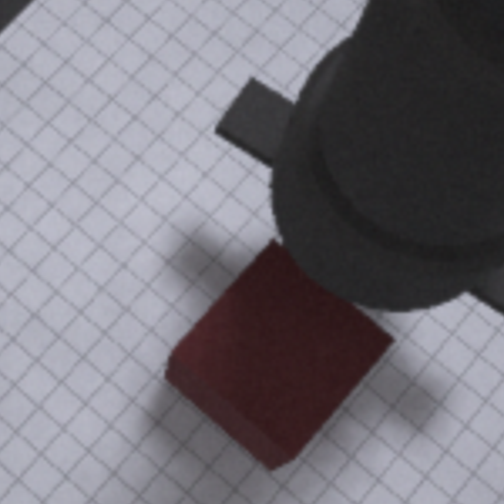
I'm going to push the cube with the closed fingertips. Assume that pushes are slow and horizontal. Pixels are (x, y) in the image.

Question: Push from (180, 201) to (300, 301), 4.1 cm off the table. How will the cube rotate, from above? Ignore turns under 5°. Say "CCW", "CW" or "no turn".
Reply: CW
